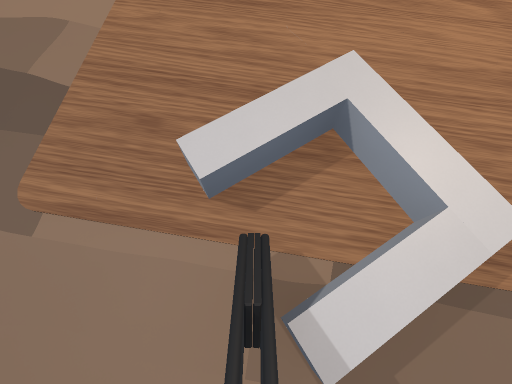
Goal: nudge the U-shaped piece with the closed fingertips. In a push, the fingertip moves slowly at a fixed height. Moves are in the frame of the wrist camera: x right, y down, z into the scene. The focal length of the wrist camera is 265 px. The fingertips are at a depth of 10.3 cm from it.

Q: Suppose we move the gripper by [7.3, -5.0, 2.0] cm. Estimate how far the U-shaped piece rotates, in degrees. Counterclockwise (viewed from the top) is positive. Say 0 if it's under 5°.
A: 0

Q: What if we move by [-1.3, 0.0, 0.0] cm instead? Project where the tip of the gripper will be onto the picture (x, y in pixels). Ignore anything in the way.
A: [220, 252]

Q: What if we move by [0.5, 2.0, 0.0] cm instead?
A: [268, 304]
